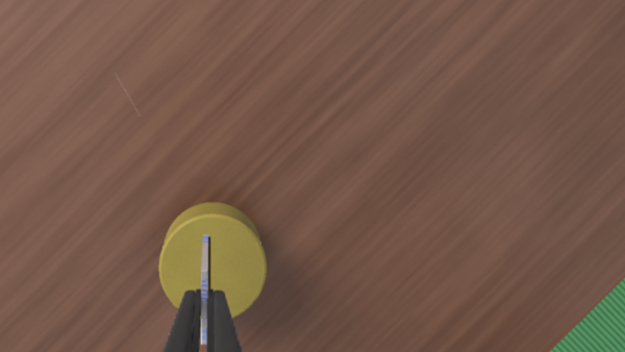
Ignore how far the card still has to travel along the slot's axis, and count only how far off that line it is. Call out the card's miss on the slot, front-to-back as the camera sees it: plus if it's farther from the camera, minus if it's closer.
-10.4 mm
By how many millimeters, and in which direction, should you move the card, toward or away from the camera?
10.4 mm away from the camera
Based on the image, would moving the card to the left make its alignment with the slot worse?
Yes
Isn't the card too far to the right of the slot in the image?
No
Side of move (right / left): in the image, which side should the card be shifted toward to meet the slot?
Right
